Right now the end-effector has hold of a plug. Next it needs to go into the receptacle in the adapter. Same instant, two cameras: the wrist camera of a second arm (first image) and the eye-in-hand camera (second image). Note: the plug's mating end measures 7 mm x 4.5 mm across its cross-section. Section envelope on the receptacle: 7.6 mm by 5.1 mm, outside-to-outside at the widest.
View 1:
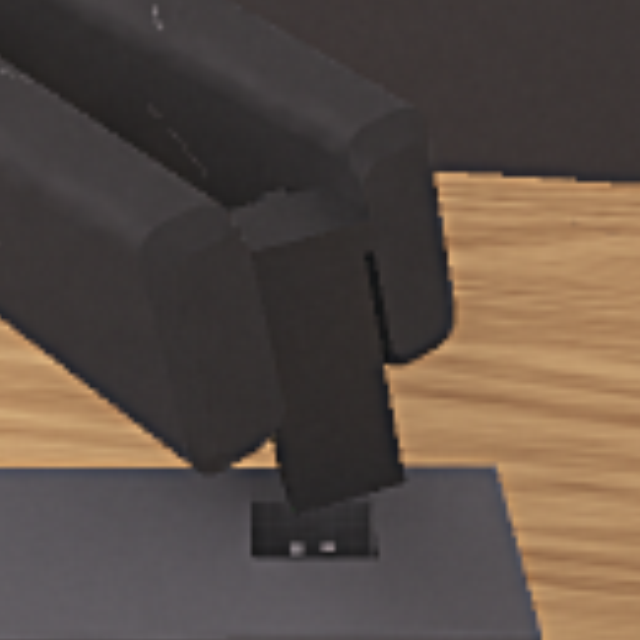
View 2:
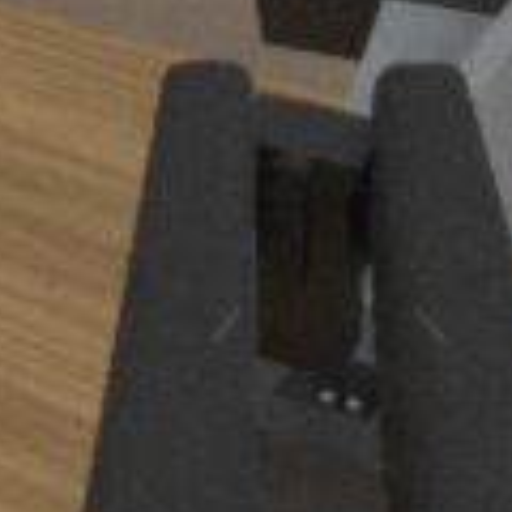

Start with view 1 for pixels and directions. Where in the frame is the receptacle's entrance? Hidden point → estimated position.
(313, 529)

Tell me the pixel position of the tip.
(341, 478)

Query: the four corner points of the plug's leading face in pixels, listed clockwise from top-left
(278, 471), (386, 440), (406, 486), (294, 518)

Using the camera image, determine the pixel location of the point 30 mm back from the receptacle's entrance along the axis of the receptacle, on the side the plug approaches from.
(327, 86)

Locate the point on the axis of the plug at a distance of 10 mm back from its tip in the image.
(313, 345)

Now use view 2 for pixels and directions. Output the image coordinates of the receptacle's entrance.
(337, 382)

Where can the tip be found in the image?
(302, 348)

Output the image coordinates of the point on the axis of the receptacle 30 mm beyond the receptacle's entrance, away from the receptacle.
(268, 1)

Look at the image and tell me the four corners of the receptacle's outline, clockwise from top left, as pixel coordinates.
(307, 347), (404, 372), (368, 420), (270, 392)

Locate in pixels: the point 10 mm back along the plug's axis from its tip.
(305, 235)

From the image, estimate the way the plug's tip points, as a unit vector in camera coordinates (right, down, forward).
[0.01, 0.83, 0.56]

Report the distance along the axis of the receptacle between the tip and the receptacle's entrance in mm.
3.2 mm

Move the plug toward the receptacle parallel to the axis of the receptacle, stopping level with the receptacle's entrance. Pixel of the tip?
(309, 384)

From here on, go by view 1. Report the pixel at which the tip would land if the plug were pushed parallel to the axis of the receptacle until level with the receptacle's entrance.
(339, 519)

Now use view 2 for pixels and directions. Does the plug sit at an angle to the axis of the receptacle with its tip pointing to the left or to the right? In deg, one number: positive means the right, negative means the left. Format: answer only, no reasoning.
-9

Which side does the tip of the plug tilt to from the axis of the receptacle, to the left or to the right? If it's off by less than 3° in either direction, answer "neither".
Left

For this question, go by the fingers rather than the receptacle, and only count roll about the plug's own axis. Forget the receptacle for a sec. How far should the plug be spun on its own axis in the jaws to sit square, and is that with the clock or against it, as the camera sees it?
21 degrees against the clock

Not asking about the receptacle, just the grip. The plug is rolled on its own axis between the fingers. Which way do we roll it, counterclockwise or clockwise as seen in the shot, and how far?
Counterclockwise, 21°

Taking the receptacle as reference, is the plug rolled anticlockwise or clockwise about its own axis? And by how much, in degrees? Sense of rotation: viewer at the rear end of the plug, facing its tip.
10° anticlockwise

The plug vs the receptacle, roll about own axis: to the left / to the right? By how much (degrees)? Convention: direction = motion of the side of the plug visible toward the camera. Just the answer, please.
10° right

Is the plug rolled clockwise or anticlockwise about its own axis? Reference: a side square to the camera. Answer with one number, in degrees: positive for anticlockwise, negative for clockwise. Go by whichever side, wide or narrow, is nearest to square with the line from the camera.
-19

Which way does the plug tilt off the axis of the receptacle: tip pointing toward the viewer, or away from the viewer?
Away

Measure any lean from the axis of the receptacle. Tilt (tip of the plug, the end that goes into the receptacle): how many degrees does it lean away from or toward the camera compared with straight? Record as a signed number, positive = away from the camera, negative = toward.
6°

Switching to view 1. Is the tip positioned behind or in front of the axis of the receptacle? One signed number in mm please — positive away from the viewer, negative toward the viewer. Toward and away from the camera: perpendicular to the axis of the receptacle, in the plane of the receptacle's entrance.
1.1

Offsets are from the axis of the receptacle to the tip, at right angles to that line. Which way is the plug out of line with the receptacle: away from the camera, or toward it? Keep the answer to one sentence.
It is out of line away from the camera.

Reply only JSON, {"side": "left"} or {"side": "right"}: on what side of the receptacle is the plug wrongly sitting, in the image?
{"side": "right"}
